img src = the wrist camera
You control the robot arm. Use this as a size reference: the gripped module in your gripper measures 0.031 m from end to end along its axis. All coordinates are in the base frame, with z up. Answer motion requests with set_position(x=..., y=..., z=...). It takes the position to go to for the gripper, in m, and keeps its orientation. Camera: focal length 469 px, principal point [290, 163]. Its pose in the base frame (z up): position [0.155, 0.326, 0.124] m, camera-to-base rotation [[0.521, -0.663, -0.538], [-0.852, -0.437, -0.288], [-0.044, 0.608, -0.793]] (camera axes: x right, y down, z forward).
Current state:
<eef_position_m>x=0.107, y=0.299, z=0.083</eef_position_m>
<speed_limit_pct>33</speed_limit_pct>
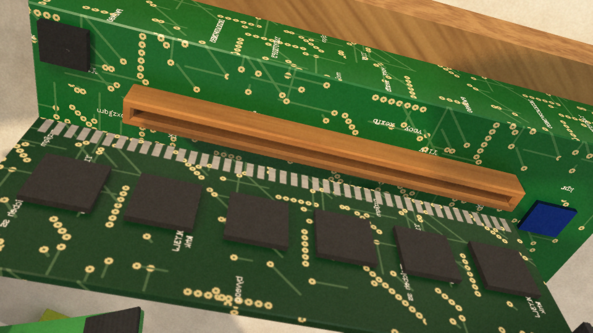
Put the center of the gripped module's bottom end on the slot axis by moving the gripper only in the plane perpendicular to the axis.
set_position(x=0.103, y=0.287, z=0.083)
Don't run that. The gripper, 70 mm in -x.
set_position(x=0.037, y=0.299, z=0.083)
